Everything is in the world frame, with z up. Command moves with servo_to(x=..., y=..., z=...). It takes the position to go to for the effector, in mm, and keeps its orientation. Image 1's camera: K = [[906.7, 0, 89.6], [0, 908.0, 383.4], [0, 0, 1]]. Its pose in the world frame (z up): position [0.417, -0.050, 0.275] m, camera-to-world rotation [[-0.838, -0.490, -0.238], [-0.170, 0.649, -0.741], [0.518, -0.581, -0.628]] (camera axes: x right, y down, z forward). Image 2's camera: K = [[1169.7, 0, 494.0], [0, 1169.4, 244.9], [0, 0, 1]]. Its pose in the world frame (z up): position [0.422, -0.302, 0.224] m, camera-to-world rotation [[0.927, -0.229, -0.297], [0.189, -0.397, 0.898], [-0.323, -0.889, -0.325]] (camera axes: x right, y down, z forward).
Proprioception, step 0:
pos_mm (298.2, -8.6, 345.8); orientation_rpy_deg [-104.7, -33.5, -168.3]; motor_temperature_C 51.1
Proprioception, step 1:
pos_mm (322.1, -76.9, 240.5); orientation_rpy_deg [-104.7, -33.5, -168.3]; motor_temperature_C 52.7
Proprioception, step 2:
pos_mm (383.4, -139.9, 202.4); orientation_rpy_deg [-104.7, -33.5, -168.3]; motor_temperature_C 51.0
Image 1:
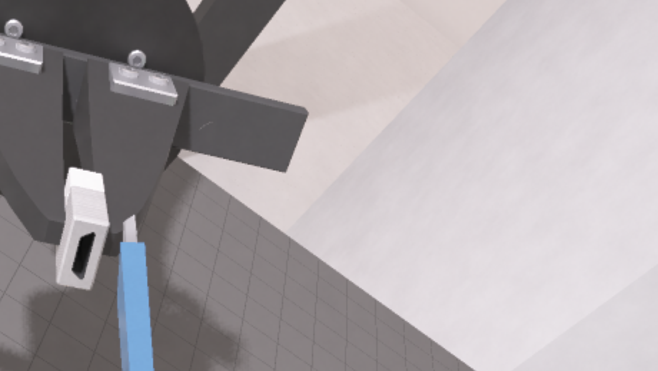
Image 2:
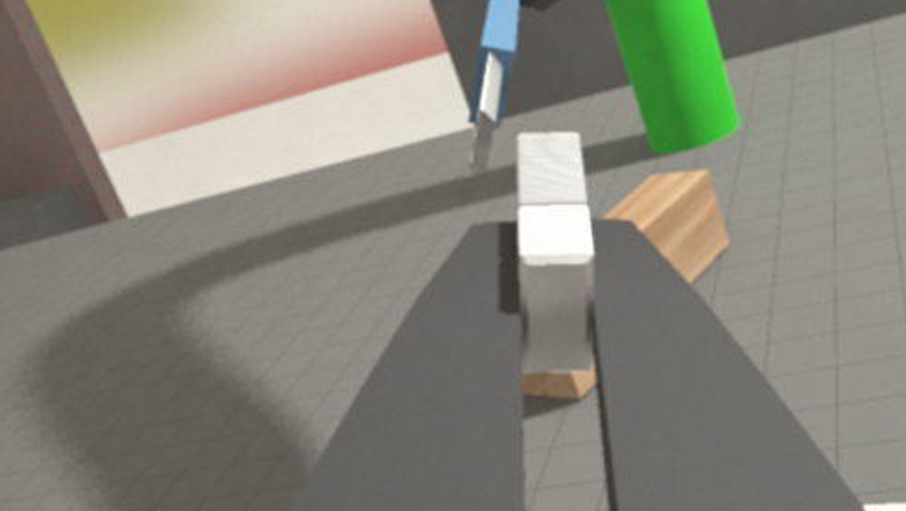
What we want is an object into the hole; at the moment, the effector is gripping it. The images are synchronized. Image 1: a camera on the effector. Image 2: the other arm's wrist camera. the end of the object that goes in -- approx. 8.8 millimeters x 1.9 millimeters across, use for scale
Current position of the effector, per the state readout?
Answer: (383.4, -139.9, 202.4)

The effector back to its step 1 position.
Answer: servo_to(x=322.1, y=-76.9, z=240.5)

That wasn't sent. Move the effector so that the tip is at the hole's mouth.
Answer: servo_to(x=388.3, y=-138.1, z=195.4)
